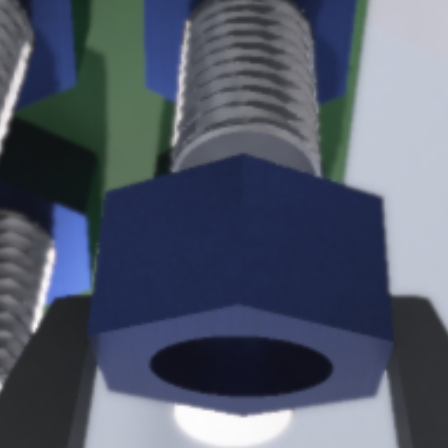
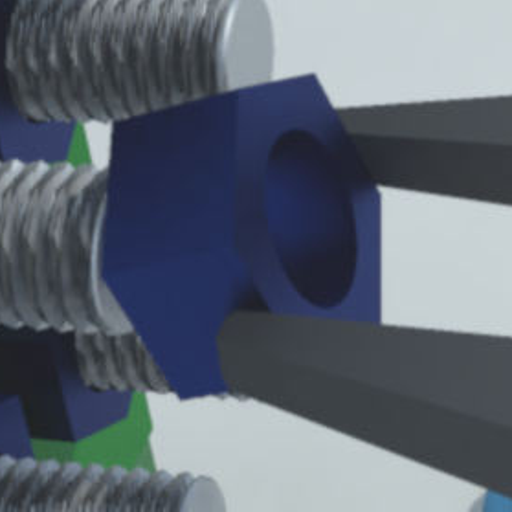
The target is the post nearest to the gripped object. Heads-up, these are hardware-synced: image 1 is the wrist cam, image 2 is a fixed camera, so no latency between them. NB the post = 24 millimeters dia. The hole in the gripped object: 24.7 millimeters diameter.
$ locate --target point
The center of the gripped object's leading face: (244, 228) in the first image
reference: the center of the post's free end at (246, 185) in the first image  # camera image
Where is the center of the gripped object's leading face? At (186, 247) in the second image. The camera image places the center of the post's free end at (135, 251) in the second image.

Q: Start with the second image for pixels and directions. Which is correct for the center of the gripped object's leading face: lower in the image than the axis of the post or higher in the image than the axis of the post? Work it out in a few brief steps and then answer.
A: Leading end at (186, 247), post at (135, 251)
Gap along the axis ≈ 7.8 mm
Pushed straight on, it lands at (133, 244)
Its miss has a component of 7.0 px toward the top of the picture
Scale that way ≈ 7.21 px/mm
Offset = 7.0 / 7.21 = 1.0 mm
Answer: Higher

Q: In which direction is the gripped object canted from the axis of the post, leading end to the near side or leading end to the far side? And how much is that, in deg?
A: Far side, 11 degrees

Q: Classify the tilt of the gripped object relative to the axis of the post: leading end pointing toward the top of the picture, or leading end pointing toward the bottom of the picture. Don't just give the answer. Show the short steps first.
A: Leading end at (186, 247)
20 mm back along its center line: (310, 218)
If it were straight, that would be at (322, 256)
The difference has a component of 36.3 px toward the top of the picture
At about 7.43 px/mm, that's 36.3 / 7.43 = 4.9 mm
Its rear end leans asin(4.9 / 20) = 14° that way, so its leading end points toward the bottom of the picture
Answer: Down
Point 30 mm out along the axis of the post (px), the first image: (244, 350)
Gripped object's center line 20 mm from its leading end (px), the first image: (241, 365)
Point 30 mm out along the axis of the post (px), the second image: (338, 264)
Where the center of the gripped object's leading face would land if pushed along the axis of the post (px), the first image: (245, 190)

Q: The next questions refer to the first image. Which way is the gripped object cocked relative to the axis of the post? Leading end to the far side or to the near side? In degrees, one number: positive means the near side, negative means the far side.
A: 18

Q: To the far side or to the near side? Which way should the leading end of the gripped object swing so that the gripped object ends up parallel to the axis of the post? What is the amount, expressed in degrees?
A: Far side, 18 degrees
